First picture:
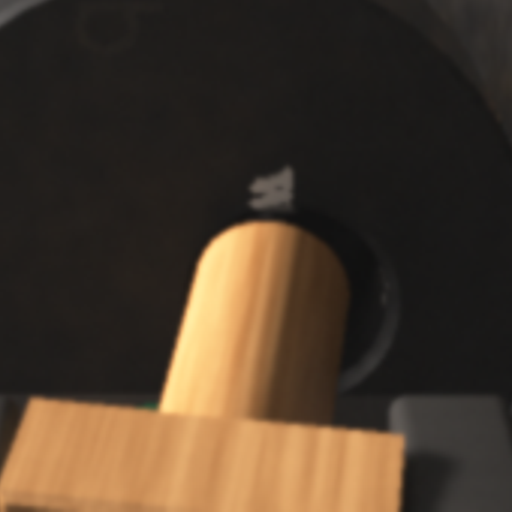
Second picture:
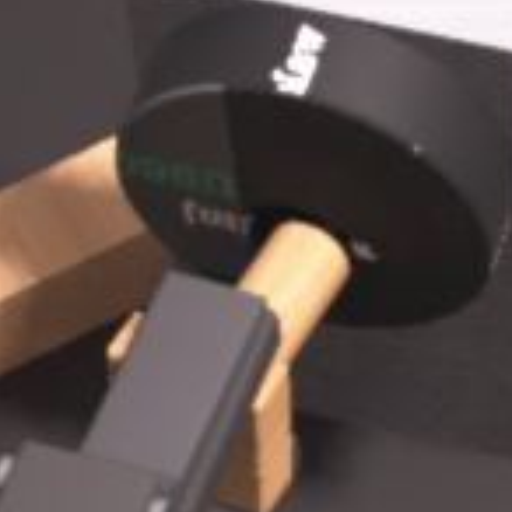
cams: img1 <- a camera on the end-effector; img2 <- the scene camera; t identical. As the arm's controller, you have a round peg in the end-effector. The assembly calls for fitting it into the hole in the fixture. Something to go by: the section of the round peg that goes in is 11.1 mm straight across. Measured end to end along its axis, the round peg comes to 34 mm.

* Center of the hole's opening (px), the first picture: [290, 304]
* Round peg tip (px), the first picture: [272, 287]
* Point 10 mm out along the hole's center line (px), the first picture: [296, 375]
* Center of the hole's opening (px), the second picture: [297, 242]
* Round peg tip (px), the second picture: [310, 255]
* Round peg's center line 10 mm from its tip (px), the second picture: [275, 306]
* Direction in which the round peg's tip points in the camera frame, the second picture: [0.40, -0.66, 0.63]
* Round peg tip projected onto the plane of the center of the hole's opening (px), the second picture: [315, 240]
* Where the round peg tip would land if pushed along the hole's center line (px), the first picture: [271, 272]
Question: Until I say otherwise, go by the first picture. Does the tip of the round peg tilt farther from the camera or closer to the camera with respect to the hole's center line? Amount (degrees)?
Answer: 8 degrees closer
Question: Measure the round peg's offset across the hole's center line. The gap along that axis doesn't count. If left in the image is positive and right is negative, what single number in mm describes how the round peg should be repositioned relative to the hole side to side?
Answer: -1 mm
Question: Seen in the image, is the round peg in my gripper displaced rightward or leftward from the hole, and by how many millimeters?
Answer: Leftward, 1 mm
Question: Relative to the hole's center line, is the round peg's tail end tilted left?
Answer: Yes
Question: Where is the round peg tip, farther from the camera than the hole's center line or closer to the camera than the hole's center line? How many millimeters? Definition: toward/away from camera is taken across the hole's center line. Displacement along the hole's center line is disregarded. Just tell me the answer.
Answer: 3 mm closer
